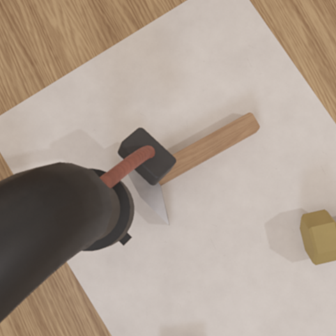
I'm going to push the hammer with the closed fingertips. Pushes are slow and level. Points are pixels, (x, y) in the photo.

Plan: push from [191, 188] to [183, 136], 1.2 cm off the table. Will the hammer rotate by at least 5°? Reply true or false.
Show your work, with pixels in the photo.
In the photo, it goes mostly up.
The center of mass is at [149, 176].
The push's line passes right of the center of mass.
Pushing up, right of the center of mass, turns it counterclockwise.
Answer: true
